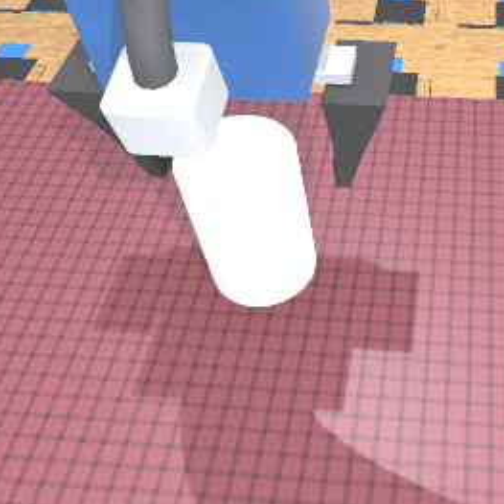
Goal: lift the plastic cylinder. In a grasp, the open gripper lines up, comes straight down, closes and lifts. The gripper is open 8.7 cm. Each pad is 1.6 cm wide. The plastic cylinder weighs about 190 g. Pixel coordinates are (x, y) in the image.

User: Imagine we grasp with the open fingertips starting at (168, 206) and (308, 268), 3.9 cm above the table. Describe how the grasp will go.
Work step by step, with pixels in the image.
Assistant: Way in: clear.
The fingers overlap it by 4.3 cm from their tips.
Width at the pads: 5.5 cm
Once gripped, the pads press on it about 10° from head-on.
Weight: about 190 g
Center of mass: (251, 214), 1.4 cm horizontally from the middle of where it's gripped
The pads can hold that.
Answer: It's held firmly, and lifts cleanly.
